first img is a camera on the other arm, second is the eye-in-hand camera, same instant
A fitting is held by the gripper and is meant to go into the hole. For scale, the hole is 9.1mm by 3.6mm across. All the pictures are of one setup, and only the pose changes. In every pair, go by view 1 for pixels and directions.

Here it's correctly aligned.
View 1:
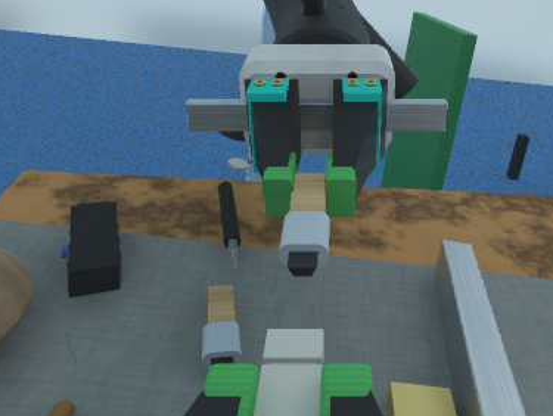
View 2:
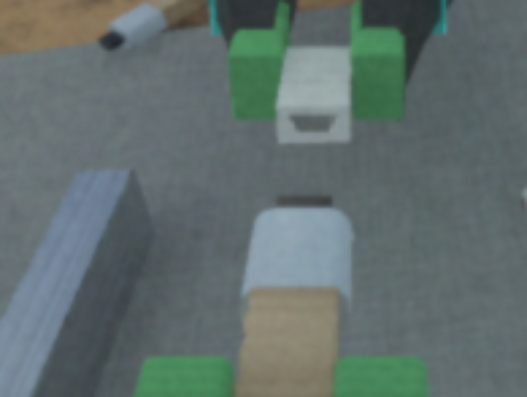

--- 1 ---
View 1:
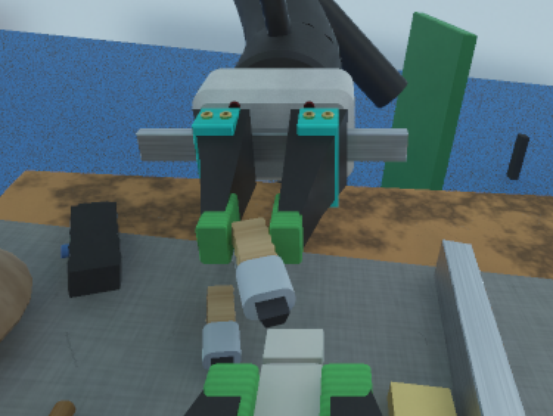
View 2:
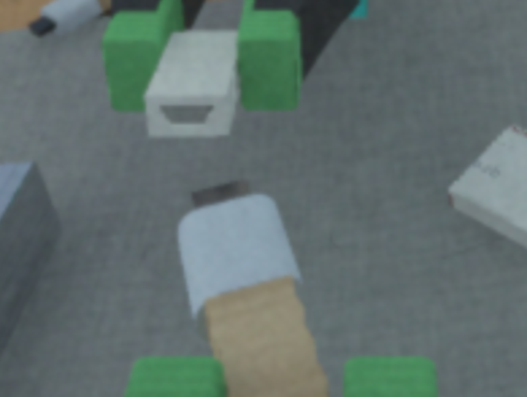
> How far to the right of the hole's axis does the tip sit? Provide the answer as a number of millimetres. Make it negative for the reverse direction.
-5.9
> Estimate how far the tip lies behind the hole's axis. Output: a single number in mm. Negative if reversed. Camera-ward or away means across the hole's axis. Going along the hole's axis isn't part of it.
7.4
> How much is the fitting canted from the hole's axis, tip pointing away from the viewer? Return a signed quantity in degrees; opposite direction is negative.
-8

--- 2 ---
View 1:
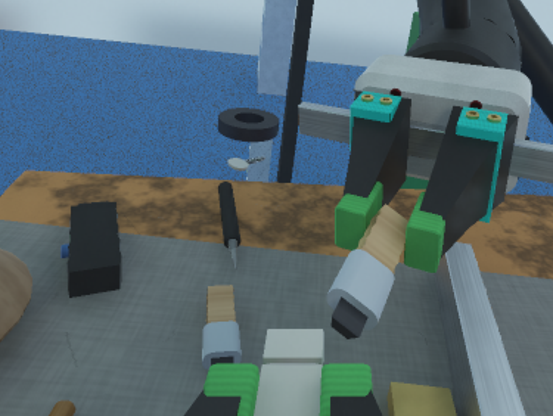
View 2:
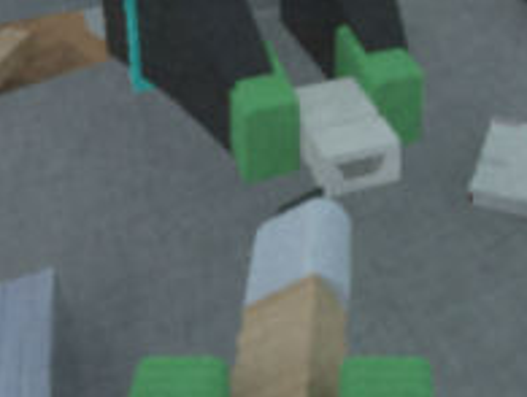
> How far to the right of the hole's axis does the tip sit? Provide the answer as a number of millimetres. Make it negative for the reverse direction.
11.3
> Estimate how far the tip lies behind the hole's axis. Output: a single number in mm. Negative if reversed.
0.4
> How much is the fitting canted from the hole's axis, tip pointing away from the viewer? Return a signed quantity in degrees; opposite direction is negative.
2

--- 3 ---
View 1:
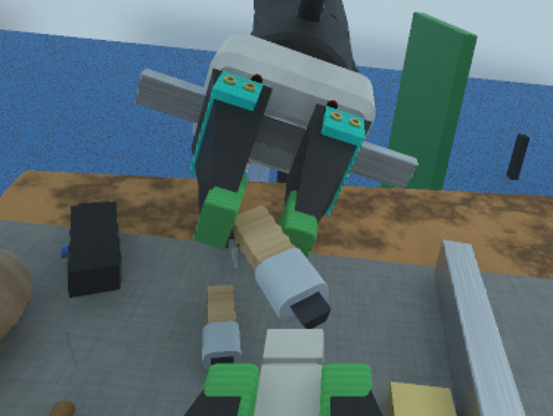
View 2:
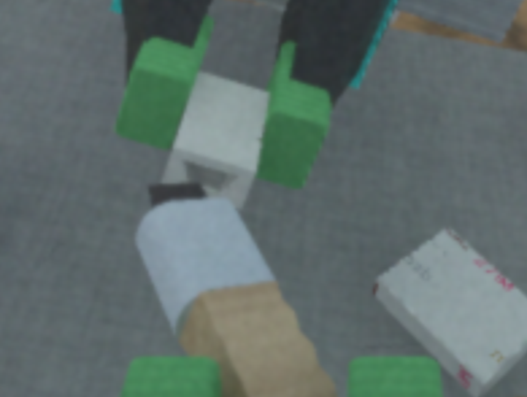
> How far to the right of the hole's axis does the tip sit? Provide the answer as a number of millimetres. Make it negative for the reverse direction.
5.0
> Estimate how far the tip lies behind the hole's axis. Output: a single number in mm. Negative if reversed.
-0.4
